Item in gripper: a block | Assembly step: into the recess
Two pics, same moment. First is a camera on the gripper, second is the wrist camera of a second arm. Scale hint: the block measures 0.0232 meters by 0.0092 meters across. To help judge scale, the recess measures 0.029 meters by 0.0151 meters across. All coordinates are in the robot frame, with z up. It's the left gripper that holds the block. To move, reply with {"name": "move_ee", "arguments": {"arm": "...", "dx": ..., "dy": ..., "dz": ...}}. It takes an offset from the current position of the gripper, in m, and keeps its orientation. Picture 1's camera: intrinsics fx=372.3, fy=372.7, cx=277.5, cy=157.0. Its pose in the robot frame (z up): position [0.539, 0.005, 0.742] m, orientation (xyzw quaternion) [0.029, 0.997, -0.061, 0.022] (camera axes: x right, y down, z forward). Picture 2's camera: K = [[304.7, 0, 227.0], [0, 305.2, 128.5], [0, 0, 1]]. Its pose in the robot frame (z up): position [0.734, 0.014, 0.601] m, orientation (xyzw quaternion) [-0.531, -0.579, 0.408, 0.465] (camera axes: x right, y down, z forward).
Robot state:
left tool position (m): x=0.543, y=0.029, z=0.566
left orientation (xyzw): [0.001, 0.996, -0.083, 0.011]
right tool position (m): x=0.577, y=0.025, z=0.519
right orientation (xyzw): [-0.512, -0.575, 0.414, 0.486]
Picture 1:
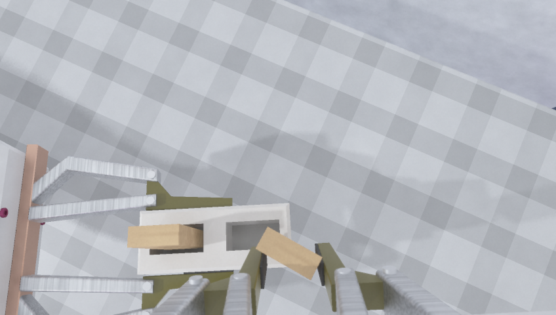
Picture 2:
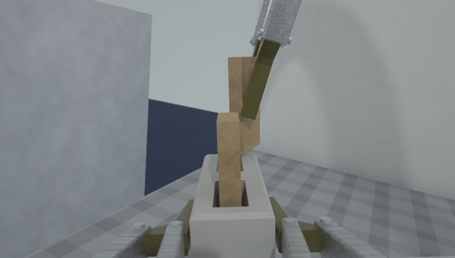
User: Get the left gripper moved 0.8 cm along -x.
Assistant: {"name": "move_ee", "arguments": {"arm": "left", "dx": -0.008, "dy": 0.000, "dz": 0.000}}
